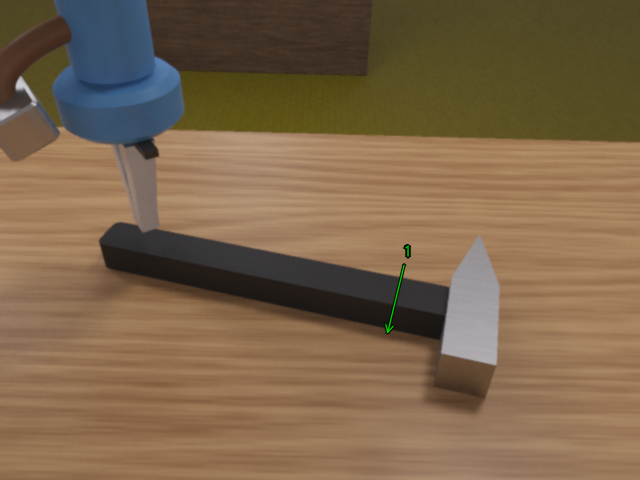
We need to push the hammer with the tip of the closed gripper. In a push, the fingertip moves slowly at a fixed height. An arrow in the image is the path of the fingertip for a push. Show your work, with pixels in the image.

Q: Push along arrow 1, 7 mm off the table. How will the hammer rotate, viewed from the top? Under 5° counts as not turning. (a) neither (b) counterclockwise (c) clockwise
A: Center of mass: (443, 313)
Path: (404, 264) to (387, 332)
Looking along the push, its line passes 33 mm right of the center of mass.
Pushing on the right turns it counterclockwise.
Answer: b
